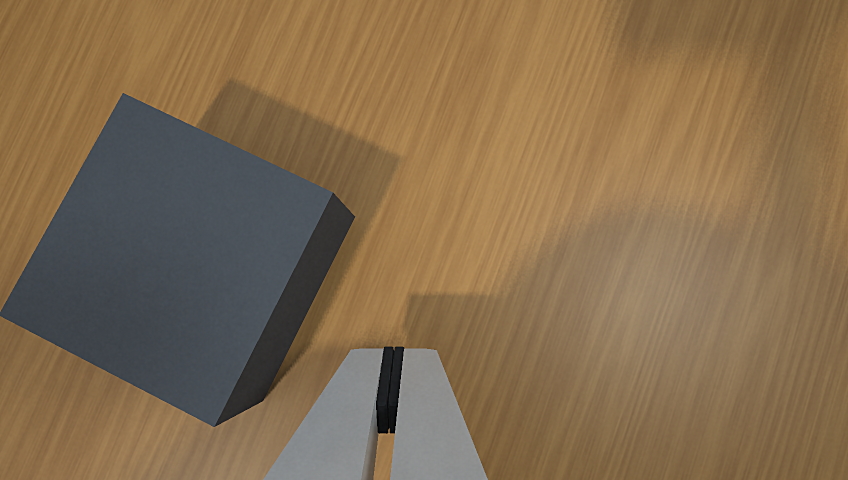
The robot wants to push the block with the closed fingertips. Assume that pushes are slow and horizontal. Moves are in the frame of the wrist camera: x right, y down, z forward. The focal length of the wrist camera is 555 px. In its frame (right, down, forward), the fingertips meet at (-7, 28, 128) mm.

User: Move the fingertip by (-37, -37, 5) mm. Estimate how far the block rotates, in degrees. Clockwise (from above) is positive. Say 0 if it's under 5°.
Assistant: -25

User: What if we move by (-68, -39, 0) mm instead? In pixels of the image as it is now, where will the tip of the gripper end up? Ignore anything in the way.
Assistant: (99, 191)
